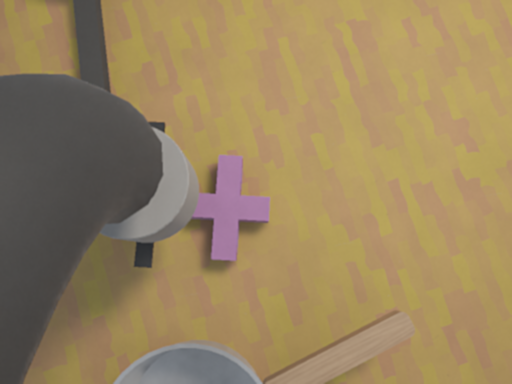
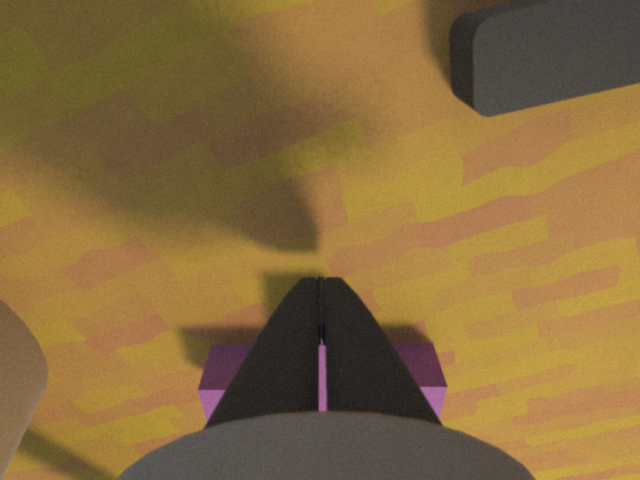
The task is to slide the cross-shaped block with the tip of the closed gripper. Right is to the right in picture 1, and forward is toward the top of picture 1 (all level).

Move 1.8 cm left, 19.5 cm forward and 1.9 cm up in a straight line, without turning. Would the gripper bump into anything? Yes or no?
No
